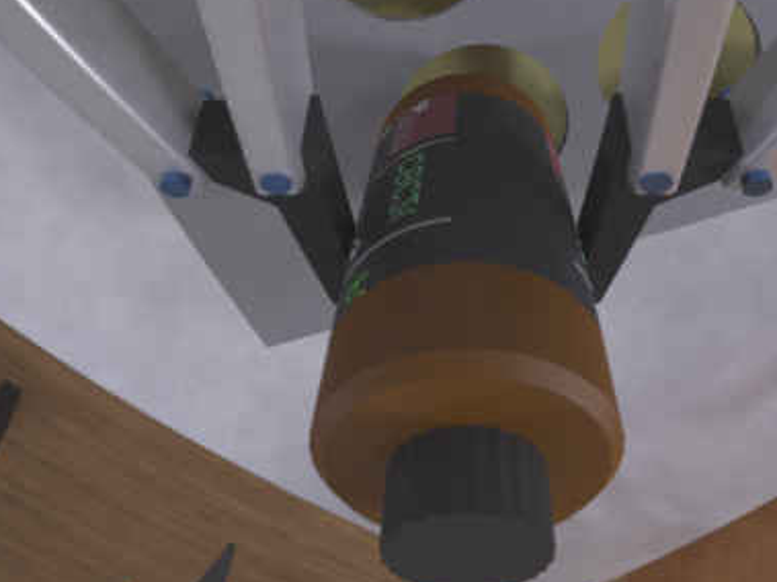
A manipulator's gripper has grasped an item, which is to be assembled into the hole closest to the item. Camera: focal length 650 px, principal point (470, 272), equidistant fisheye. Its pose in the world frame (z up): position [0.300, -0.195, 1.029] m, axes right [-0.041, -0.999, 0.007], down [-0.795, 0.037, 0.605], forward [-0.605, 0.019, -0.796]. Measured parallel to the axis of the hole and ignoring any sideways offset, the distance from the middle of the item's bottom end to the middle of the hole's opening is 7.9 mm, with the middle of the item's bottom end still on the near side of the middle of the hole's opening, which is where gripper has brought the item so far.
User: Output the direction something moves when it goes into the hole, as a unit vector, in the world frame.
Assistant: [0.00, 0.00, -1.00]

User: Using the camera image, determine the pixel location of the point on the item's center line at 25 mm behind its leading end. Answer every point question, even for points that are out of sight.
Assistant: (466, 208)

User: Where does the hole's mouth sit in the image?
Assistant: (482, 126)

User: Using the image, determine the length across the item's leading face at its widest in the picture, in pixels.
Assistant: 156 px

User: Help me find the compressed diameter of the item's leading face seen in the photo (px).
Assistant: 138 px

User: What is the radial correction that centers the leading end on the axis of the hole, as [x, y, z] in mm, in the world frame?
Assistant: [2.9, -4.1, 0.0]

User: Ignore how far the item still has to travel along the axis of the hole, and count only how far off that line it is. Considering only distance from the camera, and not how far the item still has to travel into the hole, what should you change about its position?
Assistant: Move it closer to the camera

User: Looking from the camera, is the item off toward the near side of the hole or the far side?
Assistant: Far side

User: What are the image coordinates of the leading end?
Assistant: (466, 152)

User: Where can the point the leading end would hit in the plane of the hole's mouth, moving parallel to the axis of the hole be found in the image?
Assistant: (466, 137)

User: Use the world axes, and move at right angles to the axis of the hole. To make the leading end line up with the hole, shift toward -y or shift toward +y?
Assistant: -y

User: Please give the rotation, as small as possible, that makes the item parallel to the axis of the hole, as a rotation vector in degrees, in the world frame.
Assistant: [0, 0, 0]

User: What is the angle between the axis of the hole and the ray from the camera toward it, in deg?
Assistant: 24 deg

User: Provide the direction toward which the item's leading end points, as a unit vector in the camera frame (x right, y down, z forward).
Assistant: [-0.01, -0.61, 0.80]

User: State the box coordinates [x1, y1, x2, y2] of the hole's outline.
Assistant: [395, 44, 568, 200]

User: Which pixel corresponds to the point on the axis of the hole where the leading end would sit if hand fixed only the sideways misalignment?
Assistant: (483, 140)

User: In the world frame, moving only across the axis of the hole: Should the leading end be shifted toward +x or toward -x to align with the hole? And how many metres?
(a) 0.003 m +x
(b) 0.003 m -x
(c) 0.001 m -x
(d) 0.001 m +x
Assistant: a

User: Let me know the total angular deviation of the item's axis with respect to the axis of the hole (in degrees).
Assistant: 0 deg
